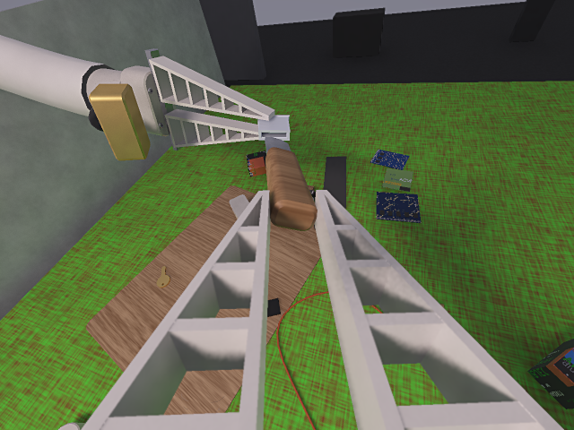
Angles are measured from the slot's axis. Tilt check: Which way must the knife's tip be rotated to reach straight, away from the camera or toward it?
The tip must be rotated 10° toward the camera.

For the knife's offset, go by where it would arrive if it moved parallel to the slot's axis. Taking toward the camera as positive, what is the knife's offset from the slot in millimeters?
3.3 mm

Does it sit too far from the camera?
No.

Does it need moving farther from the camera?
Yes.

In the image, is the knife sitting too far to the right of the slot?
Yes

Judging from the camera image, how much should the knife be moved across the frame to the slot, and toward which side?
1.3 mm toward the left

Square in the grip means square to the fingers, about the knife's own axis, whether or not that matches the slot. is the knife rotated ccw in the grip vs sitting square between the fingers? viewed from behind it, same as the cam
no

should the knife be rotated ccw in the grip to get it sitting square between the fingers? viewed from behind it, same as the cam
yes

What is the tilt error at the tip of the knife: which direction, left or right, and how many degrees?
Left, 3°

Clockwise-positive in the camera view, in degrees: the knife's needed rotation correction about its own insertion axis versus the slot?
-15°

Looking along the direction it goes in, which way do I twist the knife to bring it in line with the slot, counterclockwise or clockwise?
Twist it 15° counterclockwise.
